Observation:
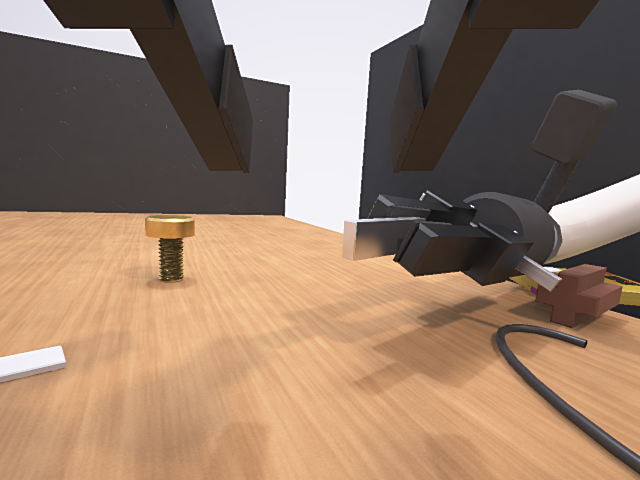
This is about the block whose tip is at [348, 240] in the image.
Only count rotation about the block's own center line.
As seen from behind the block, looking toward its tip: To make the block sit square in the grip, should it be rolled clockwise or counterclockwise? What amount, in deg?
Counterclockwise, 24.4 degrees
